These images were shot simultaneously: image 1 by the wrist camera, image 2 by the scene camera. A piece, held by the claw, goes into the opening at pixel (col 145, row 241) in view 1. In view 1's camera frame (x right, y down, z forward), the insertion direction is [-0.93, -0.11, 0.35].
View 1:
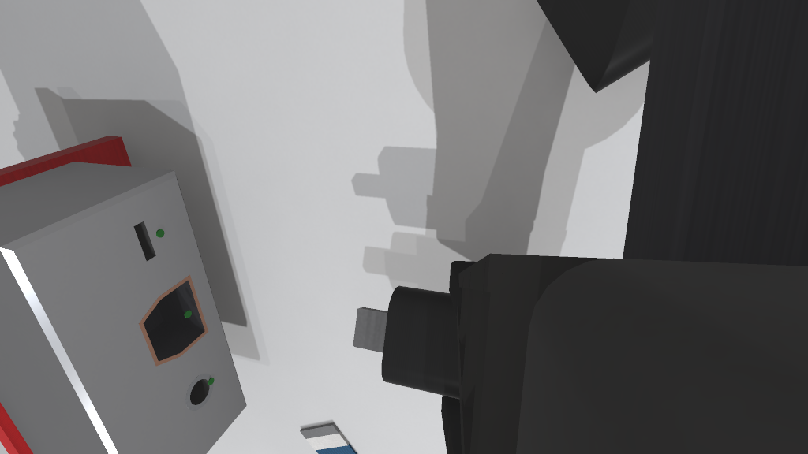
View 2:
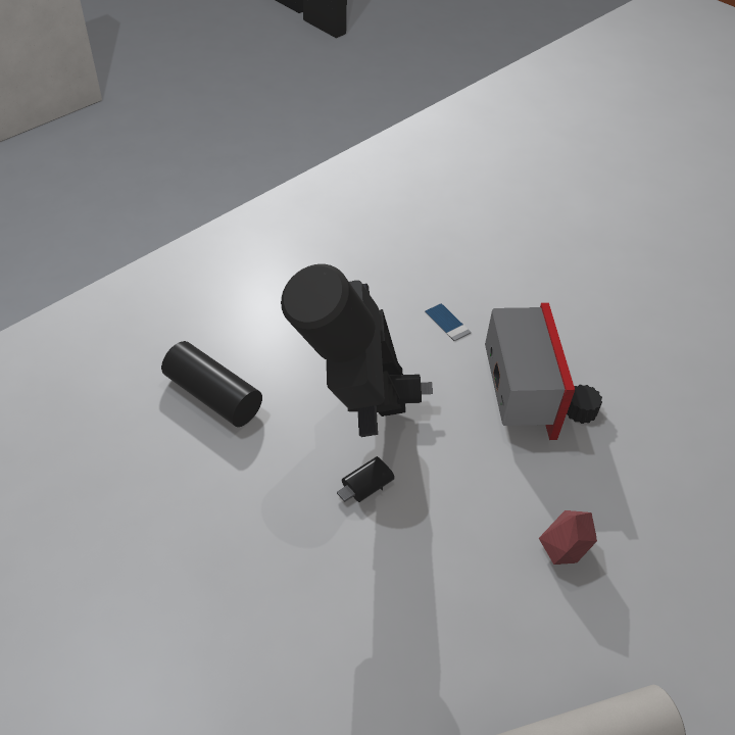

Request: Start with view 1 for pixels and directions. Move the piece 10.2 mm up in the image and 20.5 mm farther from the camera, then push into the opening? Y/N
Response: No. That move goes the wrong way. Turn the piece 31° counterclockwise, as seen from its tail end. Move the piece 10.2 mm up in the image and 20.5 mm closer to the camera. Then slide it straight in.
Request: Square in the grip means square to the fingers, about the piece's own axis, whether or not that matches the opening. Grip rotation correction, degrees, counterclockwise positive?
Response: +14°
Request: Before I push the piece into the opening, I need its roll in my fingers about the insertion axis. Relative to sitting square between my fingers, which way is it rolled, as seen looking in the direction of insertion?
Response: Clockwise
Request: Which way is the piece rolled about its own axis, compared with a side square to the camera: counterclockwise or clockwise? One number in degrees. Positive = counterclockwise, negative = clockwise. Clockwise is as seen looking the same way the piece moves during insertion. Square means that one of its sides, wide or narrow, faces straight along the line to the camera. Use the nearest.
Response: 12
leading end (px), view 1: (357, 326)
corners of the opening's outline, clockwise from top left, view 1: (133, 226), (143, 221), (156, 255), (146, 261)
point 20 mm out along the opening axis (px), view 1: (213, 252)
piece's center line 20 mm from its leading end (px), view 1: (440, 342)
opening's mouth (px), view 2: (502, 400)
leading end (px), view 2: (432, 388)
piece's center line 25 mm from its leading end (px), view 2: (398, 389)
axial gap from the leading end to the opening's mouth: 47.6 mm
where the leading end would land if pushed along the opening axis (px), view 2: (495, 386)
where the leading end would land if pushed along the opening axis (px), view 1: (198, 293)
